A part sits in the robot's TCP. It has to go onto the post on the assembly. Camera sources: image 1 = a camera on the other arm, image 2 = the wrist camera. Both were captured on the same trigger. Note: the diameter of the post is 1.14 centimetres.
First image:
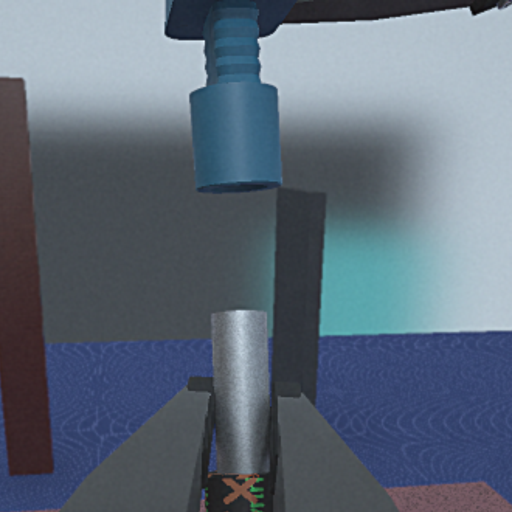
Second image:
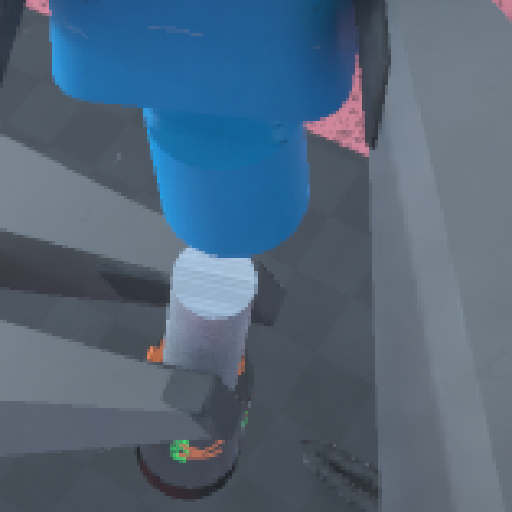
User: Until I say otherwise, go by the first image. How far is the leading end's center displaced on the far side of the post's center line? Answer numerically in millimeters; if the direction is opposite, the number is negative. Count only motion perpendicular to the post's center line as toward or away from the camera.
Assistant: 1
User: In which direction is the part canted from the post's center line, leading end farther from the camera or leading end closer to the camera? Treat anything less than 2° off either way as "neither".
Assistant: farther
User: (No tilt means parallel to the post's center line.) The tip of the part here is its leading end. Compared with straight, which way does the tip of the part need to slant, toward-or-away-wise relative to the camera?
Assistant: Toward the camera
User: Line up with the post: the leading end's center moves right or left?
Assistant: left
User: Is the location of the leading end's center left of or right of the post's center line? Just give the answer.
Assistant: right
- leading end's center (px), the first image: [239, 188]
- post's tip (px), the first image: [238, 314]
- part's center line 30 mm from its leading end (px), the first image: [229, 30]
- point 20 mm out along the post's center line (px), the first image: [235, 216]
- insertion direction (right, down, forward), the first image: [0.04, 1.00, 0.02]
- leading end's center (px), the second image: [235, 194]
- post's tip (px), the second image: [214, 278]
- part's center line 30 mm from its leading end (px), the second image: [213, 38]
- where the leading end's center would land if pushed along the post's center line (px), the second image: [219, 287]
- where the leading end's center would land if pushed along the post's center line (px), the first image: [243, 314]
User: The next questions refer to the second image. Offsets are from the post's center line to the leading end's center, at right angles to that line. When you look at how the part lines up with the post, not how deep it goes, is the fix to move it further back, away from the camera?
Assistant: Yes
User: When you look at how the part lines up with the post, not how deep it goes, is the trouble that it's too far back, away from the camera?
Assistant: No
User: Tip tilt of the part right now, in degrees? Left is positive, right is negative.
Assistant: -10°
